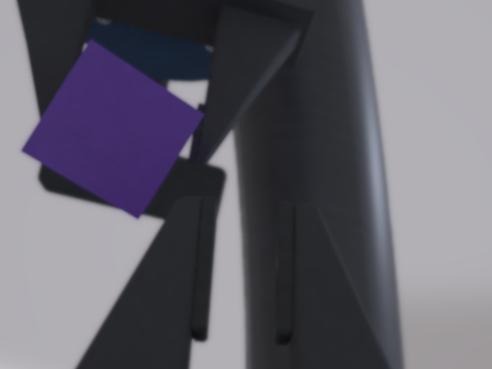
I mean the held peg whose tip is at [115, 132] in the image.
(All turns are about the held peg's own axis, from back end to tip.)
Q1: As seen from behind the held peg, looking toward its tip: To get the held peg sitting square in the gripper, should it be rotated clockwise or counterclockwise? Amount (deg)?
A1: 21° clockwise
